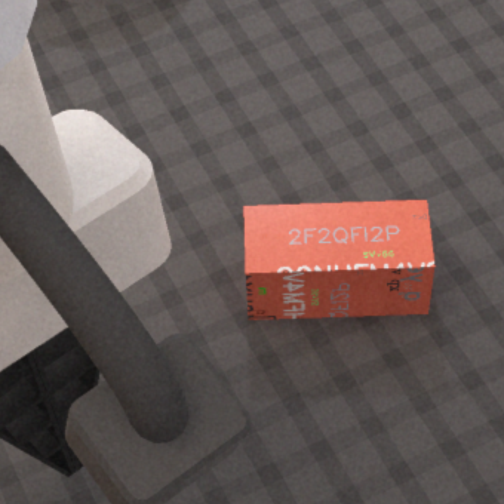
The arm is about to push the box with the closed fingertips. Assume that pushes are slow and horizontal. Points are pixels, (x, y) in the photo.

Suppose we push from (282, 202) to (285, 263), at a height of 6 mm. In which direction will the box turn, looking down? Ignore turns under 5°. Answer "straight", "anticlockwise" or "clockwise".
anticlockwise
